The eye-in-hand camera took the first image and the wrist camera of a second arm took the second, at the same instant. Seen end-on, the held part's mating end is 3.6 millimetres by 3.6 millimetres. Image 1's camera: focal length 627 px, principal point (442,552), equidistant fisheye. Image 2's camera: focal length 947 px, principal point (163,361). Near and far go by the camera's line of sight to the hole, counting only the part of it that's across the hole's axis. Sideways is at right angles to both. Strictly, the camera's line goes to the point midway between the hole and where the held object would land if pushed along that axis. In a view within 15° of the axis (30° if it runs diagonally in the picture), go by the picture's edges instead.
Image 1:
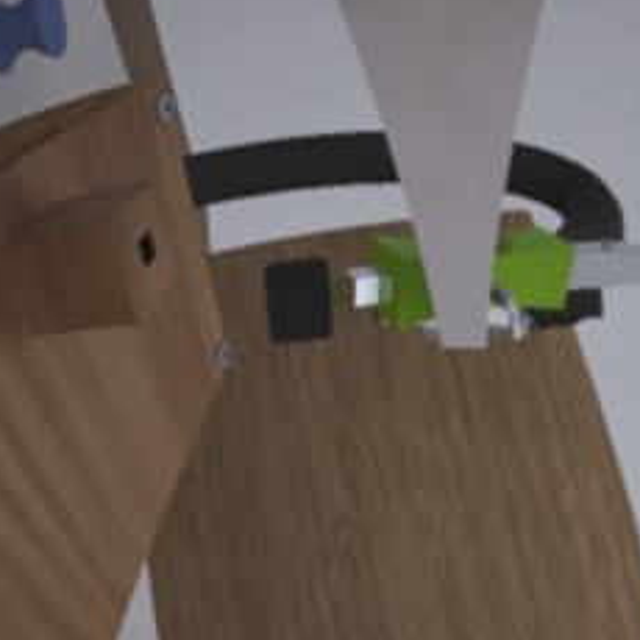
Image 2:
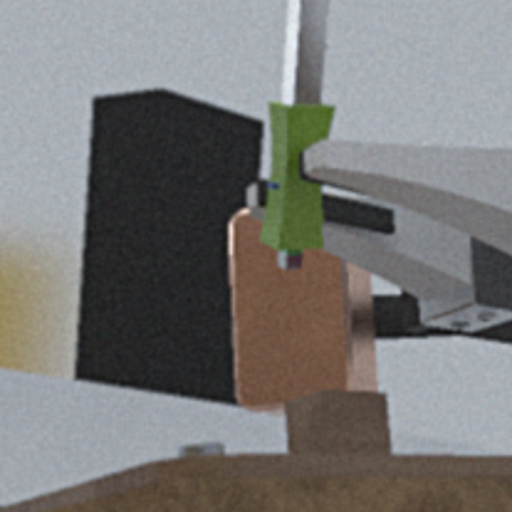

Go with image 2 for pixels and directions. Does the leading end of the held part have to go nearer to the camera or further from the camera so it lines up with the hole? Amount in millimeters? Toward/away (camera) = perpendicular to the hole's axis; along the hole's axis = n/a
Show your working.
Image 2: tip at (289,267), hole at (334,397)
Image 1: tip at (350,287), hole at (147,248)
Let g be the gap along the axis, d the offset away from image 2's camera, and s the offset to the right in image 2
s ≈ -6.8 mm
In image 2 it looks 26.3 mm out along the axis: 0.99 g - 0.16 d = 26.3
In image 1 it looks 23.9 mm out along the axis: 0.88 g - 0.47 d + 0.07 s = 23.9
Solving: g = 26.1 mm, d = -3.0 mm
Final answer: 3.0 mm further
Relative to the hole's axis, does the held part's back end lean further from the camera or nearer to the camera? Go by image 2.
nearer
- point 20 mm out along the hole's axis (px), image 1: (295,233)
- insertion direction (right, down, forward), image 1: [-1.00, -0.03, 0.03]
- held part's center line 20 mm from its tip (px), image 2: (297,165)
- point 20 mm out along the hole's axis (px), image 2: (326,297)
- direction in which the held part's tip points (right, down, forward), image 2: [-0.02, 0.93, 0.36]
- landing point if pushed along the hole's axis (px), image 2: (298,397)
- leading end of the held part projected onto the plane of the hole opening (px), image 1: (158,300)
